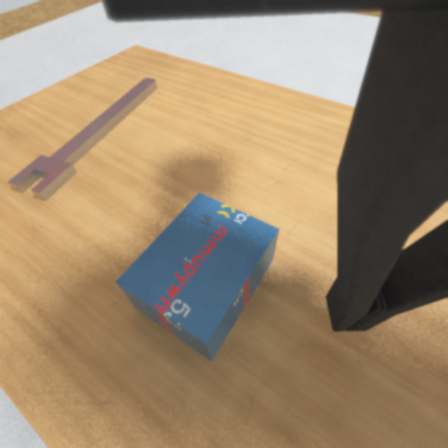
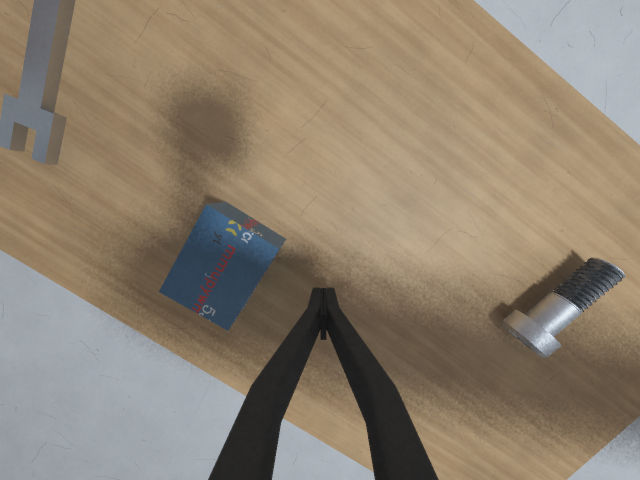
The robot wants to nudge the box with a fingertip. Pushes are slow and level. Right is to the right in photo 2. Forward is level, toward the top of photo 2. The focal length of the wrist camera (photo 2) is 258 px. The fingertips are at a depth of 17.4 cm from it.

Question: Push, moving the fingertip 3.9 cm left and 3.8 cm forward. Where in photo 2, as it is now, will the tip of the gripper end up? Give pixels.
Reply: [264, 244]

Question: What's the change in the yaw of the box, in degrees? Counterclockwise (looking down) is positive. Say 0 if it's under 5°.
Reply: 24

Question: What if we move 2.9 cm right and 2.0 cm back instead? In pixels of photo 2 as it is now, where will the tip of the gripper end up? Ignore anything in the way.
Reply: [365, 326]
